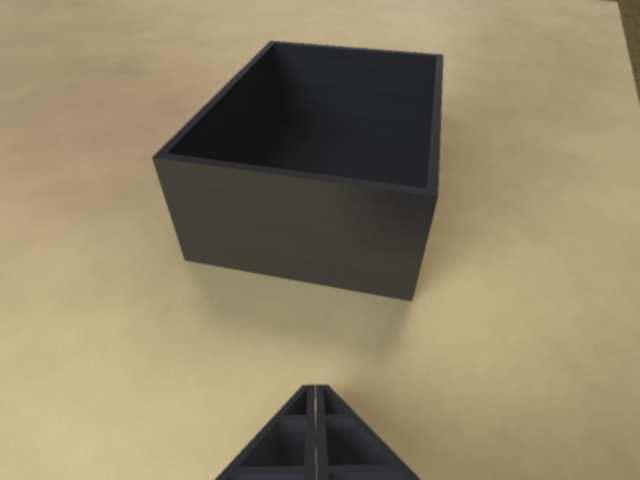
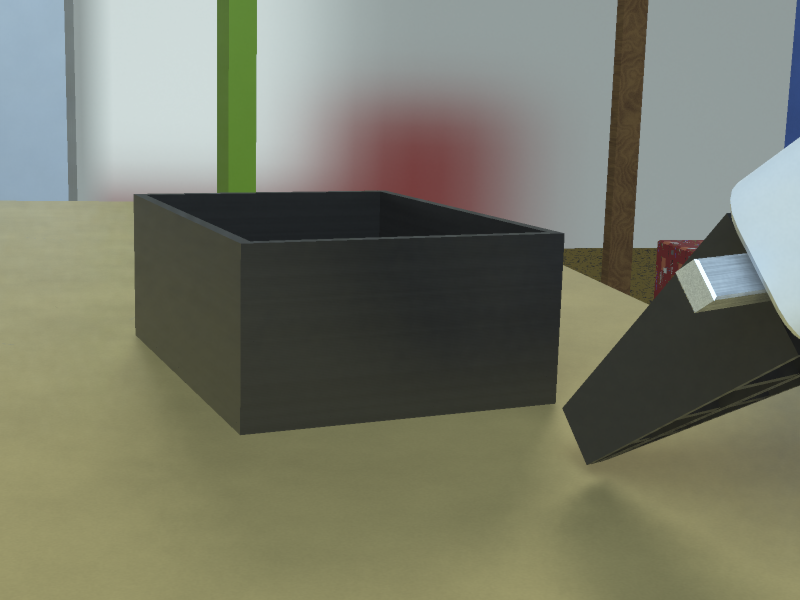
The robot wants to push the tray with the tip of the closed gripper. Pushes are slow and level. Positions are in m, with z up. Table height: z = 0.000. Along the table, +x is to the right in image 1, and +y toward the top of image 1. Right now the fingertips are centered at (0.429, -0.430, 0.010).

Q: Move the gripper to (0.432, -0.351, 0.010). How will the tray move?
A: It slides along with almost no turn.

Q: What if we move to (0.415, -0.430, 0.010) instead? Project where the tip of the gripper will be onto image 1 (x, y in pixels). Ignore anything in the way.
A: (273, 409)

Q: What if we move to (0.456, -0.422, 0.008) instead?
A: (396, 391)

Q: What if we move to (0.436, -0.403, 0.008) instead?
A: (335, 341)

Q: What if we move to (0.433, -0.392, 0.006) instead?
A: (326, 321)

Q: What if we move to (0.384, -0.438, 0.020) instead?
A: (161, 424)
